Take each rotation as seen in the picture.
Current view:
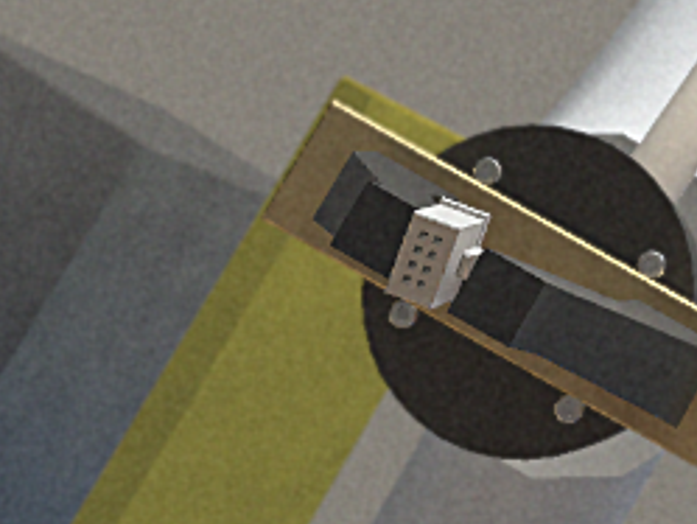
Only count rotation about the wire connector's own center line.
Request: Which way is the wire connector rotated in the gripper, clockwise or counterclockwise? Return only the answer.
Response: counterclockwise
